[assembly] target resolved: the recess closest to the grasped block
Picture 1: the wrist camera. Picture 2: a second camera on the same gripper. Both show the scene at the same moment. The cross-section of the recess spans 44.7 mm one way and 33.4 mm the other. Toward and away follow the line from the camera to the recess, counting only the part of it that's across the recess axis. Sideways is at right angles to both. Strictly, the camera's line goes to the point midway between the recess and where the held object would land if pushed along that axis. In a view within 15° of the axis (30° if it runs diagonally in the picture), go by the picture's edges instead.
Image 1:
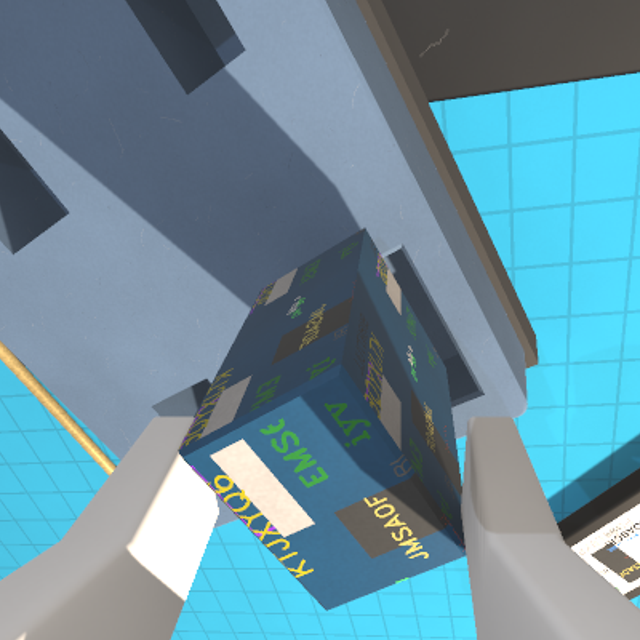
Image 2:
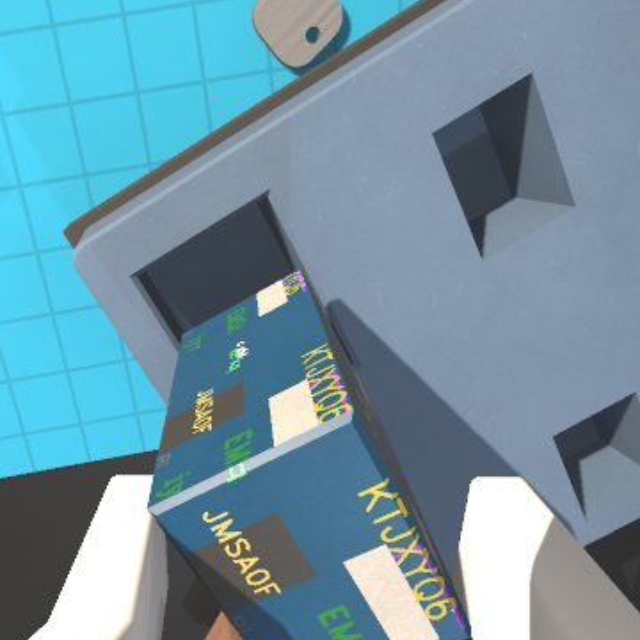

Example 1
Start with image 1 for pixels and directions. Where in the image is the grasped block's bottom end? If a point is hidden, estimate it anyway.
[357, 328]

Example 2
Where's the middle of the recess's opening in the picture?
[387, 351]

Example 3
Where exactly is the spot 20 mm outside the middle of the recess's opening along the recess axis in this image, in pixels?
[376, 390]

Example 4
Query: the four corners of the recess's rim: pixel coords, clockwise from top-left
[291, 307], [400, 250], [479, 392], [377, 432]

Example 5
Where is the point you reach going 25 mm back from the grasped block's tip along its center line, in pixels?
[351, 374]

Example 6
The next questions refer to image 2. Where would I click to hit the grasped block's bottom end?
[283, 376]

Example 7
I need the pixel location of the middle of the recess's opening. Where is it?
[250, 323]

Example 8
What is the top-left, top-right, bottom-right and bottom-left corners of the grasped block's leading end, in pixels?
[188, 334], [298, 273], [373, 416], [270, 466]

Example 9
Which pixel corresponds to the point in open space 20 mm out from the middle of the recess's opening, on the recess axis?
[265, 347]

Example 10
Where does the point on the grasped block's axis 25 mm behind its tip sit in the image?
[292, 426]

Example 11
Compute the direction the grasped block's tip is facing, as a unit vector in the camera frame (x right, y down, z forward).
[0.03, -0.45, 0.89]

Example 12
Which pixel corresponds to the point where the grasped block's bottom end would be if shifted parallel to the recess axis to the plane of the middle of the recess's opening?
[276, 365]

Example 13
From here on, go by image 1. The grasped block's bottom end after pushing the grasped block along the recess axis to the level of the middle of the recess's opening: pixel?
[363, 314]

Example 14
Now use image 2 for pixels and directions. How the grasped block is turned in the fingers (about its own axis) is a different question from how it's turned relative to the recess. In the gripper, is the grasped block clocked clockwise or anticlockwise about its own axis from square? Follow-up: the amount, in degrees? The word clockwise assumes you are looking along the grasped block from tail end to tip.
anticlockwise, 29°

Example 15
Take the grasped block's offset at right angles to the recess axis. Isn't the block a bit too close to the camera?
No

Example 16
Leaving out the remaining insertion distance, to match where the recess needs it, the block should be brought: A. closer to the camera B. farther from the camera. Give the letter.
A

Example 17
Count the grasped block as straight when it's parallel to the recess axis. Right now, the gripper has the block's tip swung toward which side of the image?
Right

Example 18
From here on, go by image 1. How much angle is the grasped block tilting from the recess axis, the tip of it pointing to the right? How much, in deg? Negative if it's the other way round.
-6

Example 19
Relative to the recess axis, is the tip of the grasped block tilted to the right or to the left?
left
